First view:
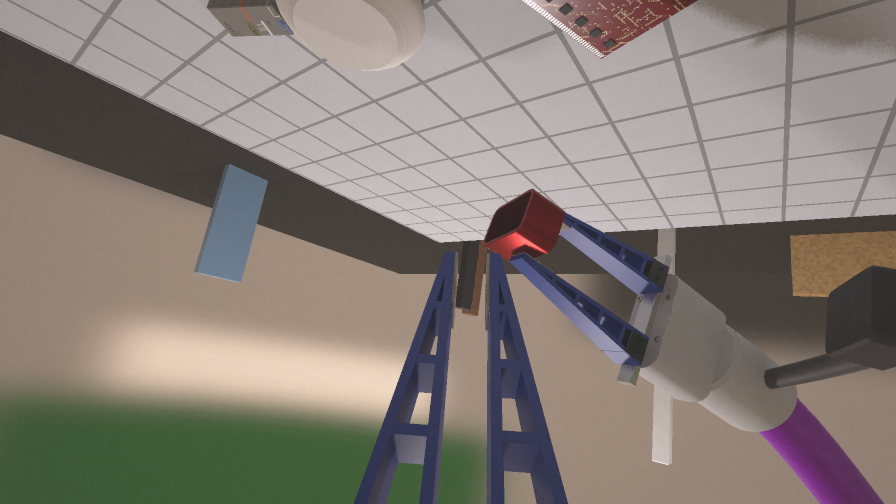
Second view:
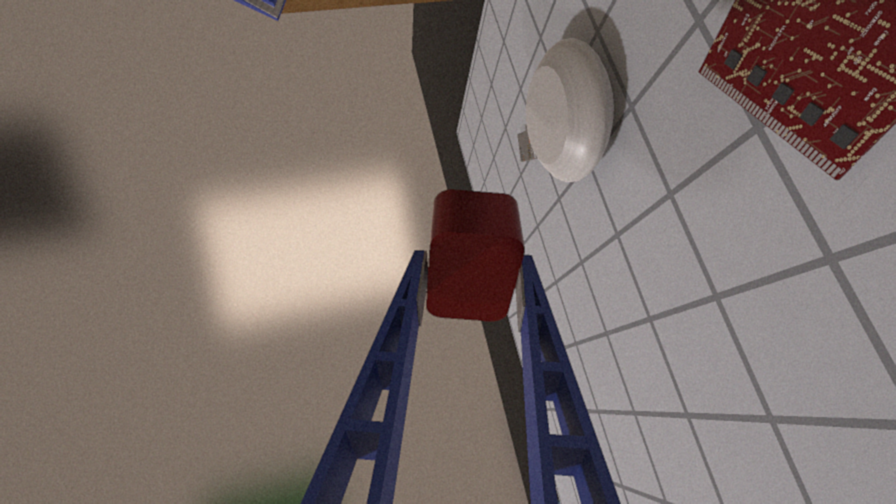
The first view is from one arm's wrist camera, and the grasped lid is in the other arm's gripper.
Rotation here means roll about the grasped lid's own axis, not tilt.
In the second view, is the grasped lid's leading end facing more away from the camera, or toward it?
away
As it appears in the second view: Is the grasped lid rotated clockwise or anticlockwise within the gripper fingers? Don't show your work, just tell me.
clockwise
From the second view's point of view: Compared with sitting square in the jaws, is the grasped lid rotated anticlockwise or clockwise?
clockwise
